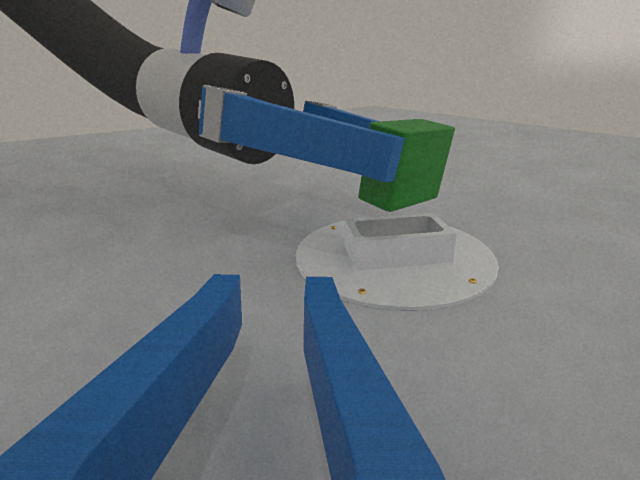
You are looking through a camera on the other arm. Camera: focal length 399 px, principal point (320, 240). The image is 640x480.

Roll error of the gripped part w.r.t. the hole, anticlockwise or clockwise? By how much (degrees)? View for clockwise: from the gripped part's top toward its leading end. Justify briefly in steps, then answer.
Across its leading end, its midline runs from (383, 191) to (415, 204)
Matched to the hole, that would run from (392, 190) to (405, 205)
So it's rolled about 35° anticlockwise
So: anticlockwise, 35°
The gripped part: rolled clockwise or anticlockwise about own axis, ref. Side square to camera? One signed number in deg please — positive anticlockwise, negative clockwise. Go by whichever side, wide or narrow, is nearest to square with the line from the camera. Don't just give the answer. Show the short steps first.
Across its leading end, its midline runs from (383, 191) to (415, 204)
Square to the camera, that would run from (379, 194) to (418, 201)
So it's rolled about 33° clockwise
So: -33
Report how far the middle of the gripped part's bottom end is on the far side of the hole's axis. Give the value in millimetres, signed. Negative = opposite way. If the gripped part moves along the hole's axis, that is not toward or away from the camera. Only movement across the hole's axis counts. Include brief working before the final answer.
Leading end at (398, 197), hole at (397, 226)
Gap along the axis ≈ 19.1 mm
Pushed straight in, it lands at (396, 229)
Its miss has a component of 3.6 px nearer to the camera
Scale that way ≈ 0.66 px/mm
Offset = 3.6 / 0.66 = 5.5 mm
So: -5.5
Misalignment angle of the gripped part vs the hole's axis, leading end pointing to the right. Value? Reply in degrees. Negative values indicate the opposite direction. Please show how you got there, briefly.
Leading end at (398, 197)
30 mm back along its center line: (410, 143)
If it were straight, that would be at (402, 142)
The difference has a component of 8.2 px to the right
At about 1.96 px/mm, that's 8.2 / 1.96 = 4.2 mm
Its top leans asin(4.2 / 30) = 8° that way, so its leading end points to the left
So: -8
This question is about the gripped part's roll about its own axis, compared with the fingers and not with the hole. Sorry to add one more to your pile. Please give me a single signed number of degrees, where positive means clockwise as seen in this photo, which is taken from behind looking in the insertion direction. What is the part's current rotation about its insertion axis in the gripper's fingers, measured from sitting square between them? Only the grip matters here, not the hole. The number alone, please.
9
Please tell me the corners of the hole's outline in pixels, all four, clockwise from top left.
(352, 221), (429, 215), (446, 231), (362, 237)
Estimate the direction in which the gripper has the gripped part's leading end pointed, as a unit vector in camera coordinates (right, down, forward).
[-0.11, 0.89, 0.45]
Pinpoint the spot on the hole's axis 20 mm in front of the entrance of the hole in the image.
(400, 193)
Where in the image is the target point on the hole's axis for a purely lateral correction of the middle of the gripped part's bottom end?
(399, 194)
